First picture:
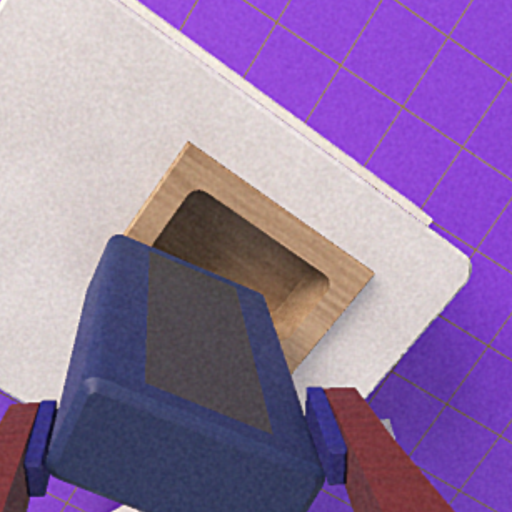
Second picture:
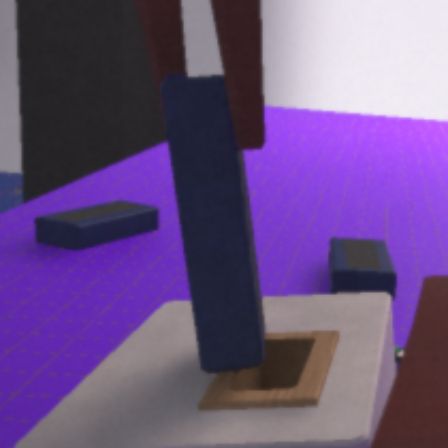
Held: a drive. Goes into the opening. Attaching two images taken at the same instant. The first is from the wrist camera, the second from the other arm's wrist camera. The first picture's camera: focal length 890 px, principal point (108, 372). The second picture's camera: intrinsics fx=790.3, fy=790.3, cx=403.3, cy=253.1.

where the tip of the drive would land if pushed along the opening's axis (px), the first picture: (175, 295)

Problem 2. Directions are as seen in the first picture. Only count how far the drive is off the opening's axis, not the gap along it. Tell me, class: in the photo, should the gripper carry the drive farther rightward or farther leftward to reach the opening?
It should carry it farther rightward.

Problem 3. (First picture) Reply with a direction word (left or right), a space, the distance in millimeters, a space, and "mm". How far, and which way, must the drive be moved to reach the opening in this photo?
right 13.6 mm

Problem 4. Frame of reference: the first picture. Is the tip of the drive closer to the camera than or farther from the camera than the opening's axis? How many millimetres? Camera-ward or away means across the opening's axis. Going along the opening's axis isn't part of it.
farther, 1.4 mm

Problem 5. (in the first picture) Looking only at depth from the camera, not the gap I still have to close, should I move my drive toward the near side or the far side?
Toward the near side.
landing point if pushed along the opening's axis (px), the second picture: (236, 353)
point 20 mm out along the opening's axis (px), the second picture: (267, 285)
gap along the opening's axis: 0.7 mm
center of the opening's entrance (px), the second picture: (275, 362)
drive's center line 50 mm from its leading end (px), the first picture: (181, 408)
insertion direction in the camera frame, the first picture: [0.01, -0.39, 0.92]

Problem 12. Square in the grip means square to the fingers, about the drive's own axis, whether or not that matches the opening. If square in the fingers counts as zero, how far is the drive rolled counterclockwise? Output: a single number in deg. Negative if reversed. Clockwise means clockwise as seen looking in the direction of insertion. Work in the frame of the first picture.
-27.3
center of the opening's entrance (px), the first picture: (241, 267)
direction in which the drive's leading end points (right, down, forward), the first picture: [0.05, -0.40, 0.92]
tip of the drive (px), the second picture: (236, 350)

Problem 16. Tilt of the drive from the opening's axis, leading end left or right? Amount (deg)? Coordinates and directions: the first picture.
right, 2.2 degrees

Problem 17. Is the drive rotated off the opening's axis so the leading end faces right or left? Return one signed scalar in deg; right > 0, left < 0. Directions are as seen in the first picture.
+2.2
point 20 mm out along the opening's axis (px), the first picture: (255, 300)
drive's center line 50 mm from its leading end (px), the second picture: (210, 158)

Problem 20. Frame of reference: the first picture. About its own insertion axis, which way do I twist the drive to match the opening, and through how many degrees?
Clockwise, through 11.2 degrees.
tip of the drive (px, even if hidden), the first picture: (175, 296)
